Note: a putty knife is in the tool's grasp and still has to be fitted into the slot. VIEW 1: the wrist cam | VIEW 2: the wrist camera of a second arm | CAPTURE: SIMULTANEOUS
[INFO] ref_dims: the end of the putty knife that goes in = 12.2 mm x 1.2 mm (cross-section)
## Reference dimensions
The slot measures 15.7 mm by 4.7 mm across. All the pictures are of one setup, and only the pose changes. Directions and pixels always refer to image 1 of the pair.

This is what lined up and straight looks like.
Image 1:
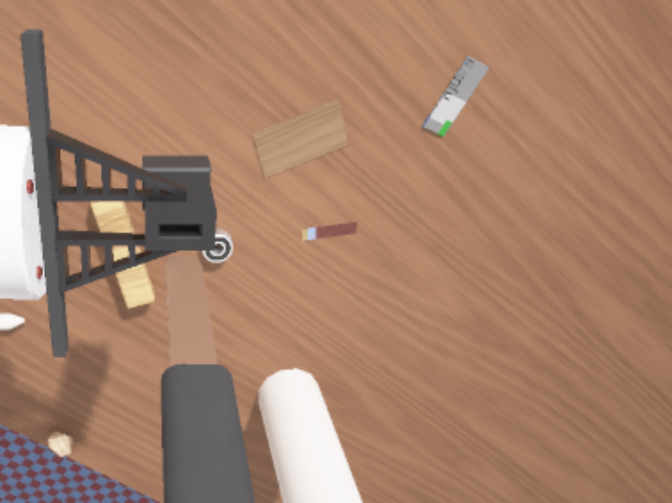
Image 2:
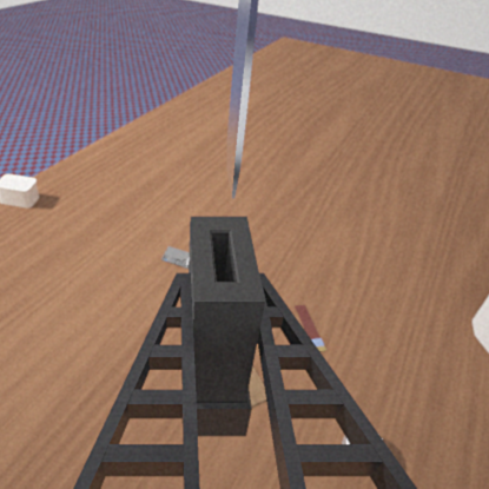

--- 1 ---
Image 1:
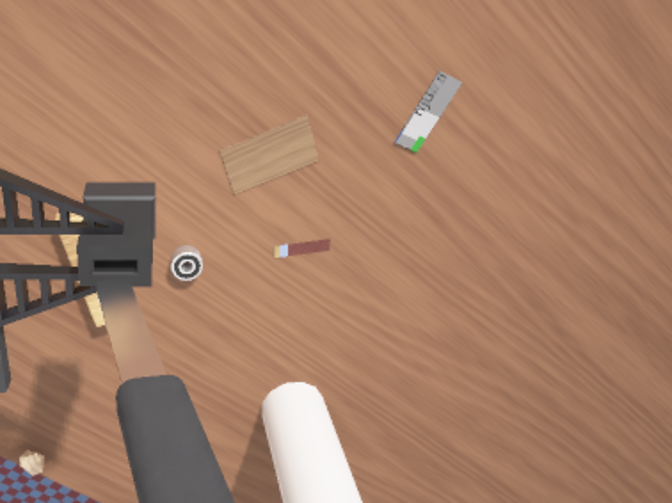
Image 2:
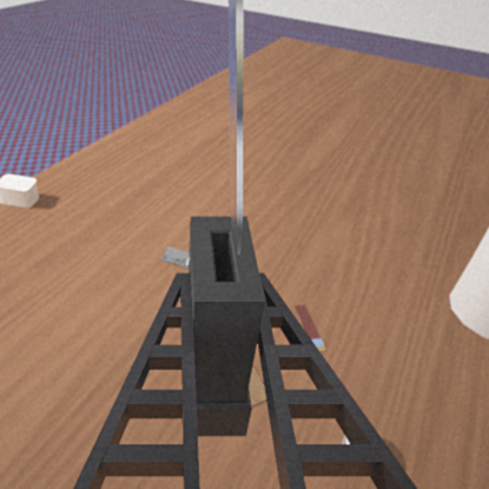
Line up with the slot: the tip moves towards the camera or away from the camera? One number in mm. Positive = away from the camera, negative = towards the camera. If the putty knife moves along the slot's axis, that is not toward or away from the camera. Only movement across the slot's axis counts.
-2.5
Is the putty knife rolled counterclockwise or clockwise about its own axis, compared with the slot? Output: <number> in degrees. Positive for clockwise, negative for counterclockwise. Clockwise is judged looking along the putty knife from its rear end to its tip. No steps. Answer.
0
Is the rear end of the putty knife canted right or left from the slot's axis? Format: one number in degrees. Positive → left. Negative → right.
-10
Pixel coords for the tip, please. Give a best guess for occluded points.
[111, 280]
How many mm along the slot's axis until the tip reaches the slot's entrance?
5.8 mm

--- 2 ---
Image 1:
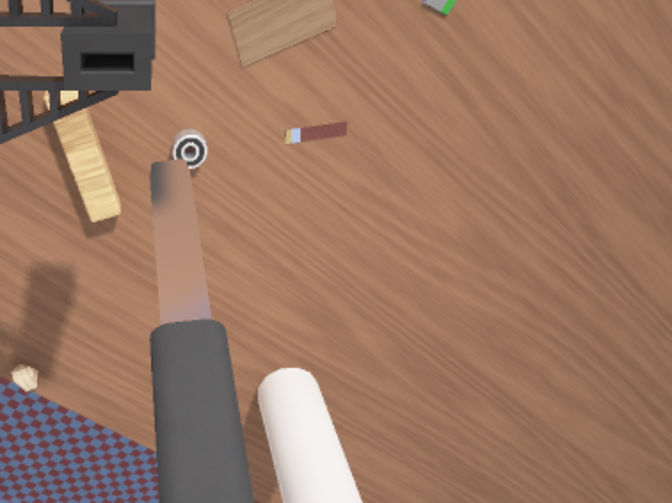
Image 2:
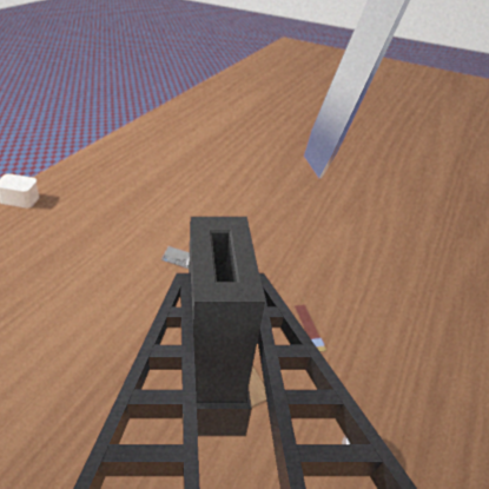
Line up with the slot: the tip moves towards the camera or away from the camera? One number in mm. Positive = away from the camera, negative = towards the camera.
-23.9
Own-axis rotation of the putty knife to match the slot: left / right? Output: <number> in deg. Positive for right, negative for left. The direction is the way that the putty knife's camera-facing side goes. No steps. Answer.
7
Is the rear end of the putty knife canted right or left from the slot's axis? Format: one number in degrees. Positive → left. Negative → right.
-3
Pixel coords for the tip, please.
[168, 161]
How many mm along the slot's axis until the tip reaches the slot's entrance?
12.9 mm

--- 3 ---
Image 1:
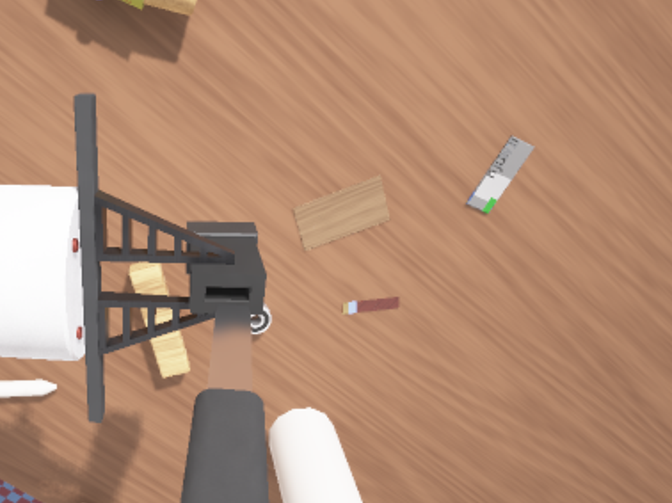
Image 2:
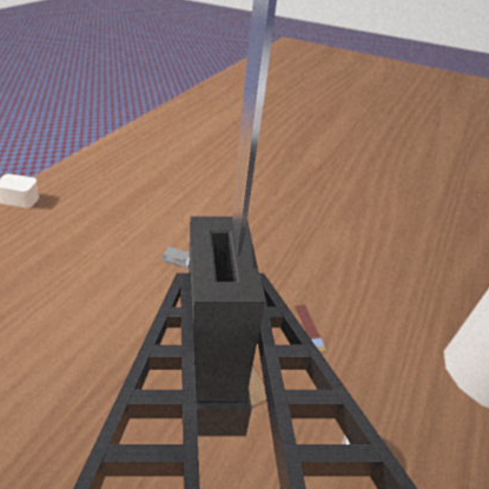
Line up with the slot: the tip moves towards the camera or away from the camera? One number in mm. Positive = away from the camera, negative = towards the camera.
-3.5
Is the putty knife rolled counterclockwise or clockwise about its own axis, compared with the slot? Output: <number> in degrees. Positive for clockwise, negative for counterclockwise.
0
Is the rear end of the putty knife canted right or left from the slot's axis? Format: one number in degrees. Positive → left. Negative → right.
5
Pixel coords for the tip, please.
[233, 305]
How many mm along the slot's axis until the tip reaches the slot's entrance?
3.2 mm
